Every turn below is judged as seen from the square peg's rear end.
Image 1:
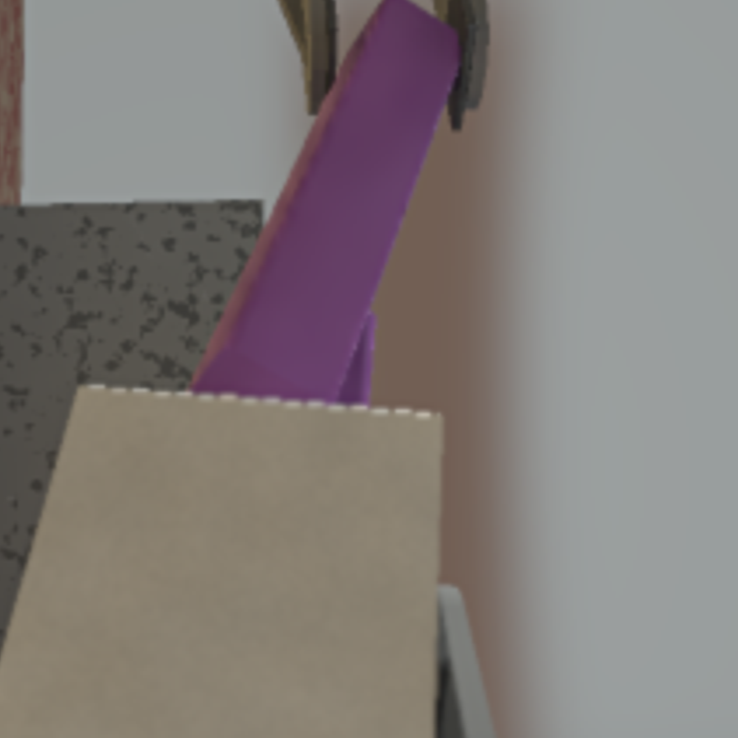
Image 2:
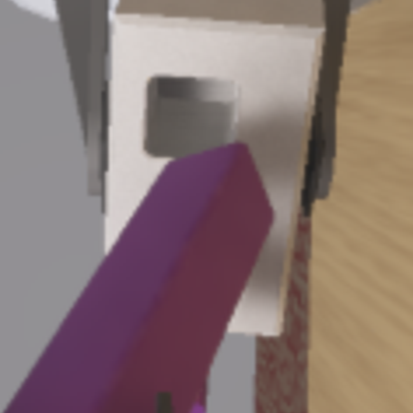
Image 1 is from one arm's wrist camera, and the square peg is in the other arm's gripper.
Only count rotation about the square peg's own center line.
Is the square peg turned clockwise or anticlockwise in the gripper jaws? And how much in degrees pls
anticlockwise, 27°

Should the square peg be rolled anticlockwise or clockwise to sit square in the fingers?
clockwise
